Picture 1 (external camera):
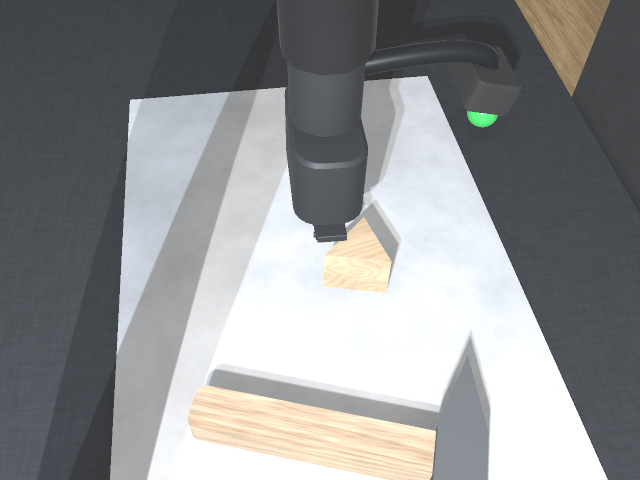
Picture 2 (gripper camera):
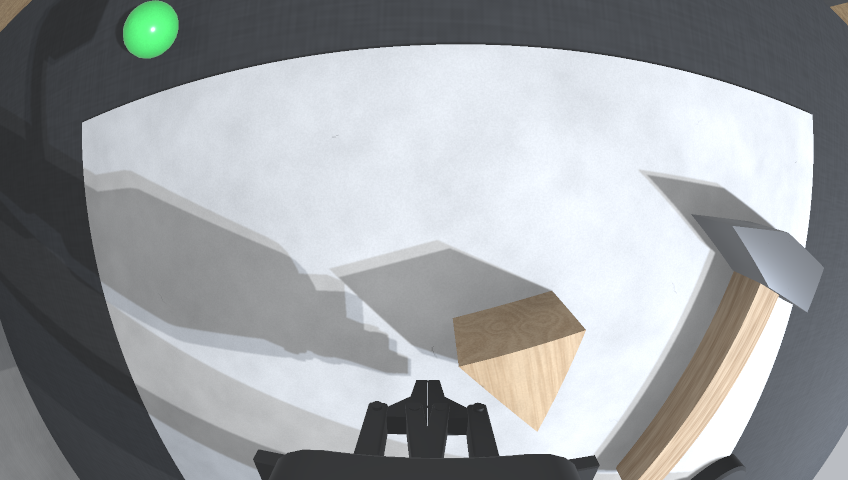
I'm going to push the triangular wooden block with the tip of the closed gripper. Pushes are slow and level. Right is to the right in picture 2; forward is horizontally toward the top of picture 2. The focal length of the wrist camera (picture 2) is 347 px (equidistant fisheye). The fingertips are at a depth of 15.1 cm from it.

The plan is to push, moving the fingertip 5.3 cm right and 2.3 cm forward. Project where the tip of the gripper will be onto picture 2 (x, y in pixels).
[545, 344]

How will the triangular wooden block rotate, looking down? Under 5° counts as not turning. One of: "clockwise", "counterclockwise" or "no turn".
counterclockwise

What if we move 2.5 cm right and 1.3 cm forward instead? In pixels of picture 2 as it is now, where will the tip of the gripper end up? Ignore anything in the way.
[483, 365]

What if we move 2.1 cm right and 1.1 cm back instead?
[470, 405]
